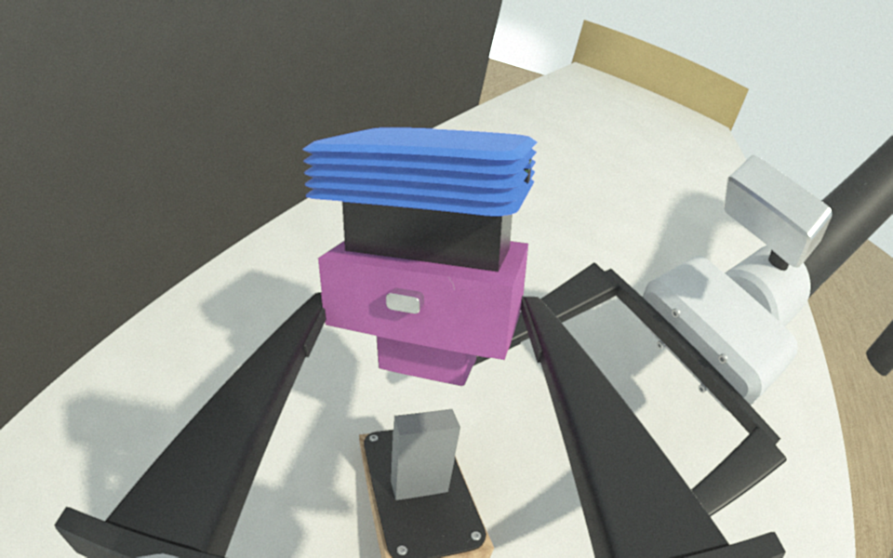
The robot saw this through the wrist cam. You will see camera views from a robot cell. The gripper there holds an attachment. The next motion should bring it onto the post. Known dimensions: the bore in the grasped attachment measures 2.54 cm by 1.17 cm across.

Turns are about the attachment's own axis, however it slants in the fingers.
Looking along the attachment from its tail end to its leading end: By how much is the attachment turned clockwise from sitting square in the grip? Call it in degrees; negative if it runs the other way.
+17.1
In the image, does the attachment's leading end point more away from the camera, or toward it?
Away
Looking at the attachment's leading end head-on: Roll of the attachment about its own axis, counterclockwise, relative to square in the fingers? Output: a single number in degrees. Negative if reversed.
+17.1
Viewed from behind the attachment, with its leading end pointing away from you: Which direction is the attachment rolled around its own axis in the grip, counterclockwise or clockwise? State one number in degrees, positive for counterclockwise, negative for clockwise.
-17.1
